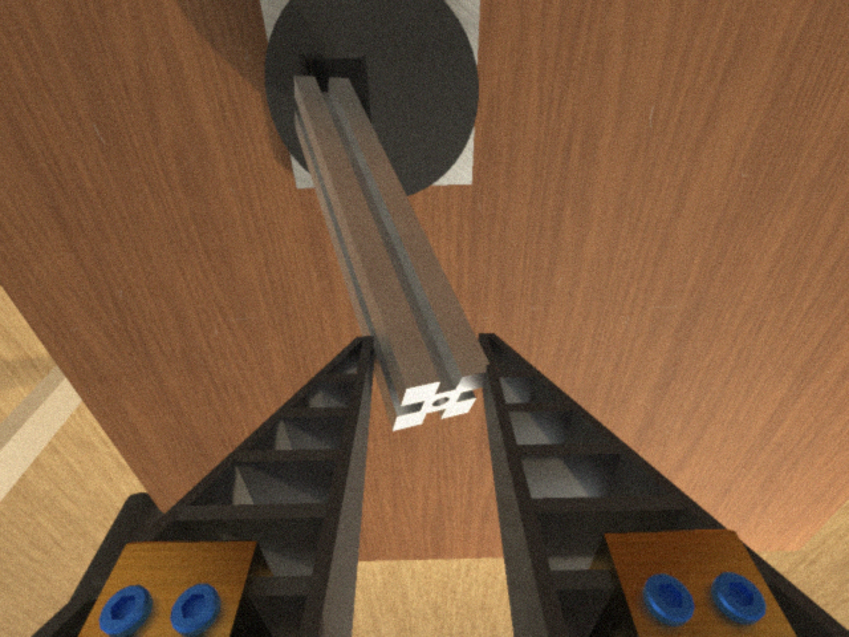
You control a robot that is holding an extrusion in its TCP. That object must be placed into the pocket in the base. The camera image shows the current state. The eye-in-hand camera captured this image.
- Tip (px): (321, 103)
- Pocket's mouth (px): (336, 90)
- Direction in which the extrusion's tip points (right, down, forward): [-0.33, -0.77, 0.54]

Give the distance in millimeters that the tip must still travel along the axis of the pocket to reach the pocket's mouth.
Unclear from nearly end-on: about 0 to 11 mm. A side view would settle it.
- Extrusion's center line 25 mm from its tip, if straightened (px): (308, 119)

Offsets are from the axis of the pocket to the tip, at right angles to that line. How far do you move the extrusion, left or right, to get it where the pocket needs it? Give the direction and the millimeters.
5.1 mm right

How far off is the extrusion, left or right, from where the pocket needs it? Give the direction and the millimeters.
5.1 mm left

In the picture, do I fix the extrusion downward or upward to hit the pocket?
Fix it upward in the picture.

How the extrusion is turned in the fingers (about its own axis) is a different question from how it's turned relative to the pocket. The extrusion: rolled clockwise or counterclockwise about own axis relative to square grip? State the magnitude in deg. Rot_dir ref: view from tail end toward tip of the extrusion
13 degrees clockwise

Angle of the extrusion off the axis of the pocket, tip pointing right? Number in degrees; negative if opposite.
-19

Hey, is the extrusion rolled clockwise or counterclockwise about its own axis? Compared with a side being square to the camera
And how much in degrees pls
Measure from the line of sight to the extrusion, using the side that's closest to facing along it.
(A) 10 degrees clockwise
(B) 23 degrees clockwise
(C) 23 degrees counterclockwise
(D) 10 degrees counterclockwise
B

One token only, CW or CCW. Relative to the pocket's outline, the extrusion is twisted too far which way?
CW

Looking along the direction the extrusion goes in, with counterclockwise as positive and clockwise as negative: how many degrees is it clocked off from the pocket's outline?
-10°

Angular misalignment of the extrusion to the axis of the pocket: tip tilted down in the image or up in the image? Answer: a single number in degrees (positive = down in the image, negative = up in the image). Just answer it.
-17

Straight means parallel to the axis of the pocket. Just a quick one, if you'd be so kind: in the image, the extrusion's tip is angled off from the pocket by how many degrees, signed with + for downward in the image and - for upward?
-17°
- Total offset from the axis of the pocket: 5.9 mm
